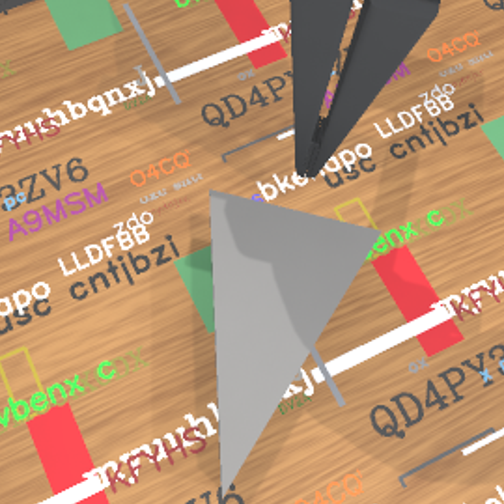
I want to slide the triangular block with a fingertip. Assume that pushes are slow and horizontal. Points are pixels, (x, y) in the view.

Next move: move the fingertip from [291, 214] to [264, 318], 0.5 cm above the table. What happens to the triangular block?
It slides along with almost no turn.
